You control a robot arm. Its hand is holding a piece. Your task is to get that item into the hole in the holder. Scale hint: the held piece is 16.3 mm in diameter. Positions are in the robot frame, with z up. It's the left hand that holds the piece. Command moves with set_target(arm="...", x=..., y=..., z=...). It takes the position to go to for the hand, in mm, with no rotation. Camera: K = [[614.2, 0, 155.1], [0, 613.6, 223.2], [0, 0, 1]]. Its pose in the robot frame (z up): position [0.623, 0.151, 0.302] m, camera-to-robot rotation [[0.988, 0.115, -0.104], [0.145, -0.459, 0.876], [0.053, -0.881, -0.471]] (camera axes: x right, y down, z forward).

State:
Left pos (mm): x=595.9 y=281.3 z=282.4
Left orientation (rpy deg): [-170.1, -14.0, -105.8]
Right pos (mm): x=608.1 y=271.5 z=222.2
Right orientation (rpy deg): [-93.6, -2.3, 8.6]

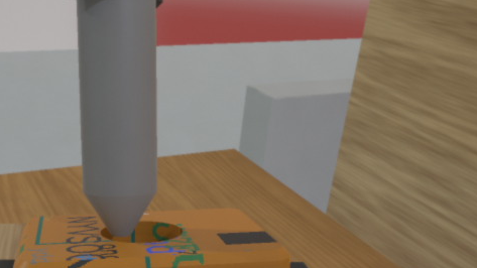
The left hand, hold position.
set_target(arm="left", x=595.9, y=281.3, z=282.4)
